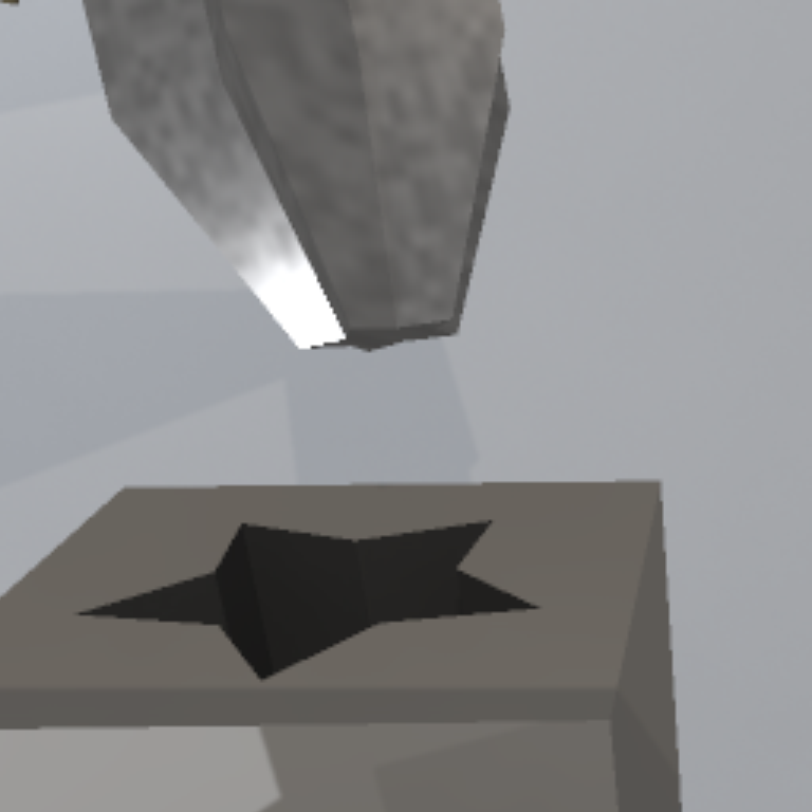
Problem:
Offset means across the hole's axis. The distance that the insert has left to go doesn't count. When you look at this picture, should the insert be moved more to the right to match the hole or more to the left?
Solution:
left

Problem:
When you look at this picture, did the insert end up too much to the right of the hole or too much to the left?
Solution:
right

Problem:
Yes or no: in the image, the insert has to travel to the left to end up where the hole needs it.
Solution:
Yes

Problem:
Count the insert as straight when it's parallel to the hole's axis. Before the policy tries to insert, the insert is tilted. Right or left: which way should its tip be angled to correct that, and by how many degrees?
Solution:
Left, 3.0 degrees

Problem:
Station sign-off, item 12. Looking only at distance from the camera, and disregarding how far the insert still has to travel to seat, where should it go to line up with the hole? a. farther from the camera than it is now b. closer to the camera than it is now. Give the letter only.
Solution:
a

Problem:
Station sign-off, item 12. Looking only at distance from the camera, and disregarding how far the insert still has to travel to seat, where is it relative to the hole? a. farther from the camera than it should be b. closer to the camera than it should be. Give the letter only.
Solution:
b

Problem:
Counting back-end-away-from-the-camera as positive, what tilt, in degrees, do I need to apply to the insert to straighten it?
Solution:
-20.7 degrees

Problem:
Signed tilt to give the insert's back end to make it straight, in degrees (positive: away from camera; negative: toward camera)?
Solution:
-20.7°
